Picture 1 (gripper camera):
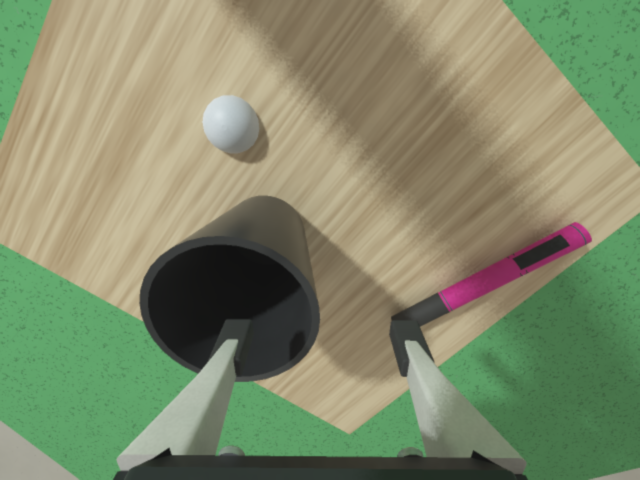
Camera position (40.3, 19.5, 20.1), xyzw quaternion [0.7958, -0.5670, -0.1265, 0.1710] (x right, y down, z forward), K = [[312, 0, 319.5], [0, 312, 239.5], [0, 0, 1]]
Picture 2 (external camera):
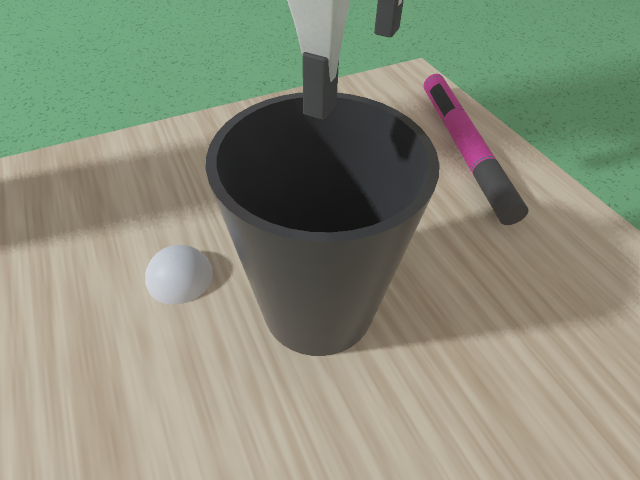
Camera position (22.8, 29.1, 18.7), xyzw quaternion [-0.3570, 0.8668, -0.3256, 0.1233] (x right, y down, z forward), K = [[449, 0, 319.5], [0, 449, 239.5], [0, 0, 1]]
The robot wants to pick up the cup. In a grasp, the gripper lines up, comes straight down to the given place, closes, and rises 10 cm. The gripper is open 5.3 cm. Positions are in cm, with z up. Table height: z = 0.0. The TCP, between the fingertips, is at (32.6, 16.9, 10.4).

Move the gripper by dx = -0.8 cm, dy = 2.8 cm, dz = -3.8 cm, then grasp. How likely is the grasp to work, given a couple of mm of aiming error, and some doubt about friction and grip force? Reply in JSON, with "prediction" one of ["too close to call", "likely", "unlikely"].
{"prediction": "too close to call"}

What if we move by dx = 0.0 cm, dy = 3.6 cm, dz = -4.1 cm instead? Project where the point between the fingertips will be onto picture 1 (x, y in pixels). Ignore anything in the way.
(253, 252)

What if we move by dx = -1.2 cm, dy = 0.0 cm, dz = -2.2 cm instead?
(313, 315)
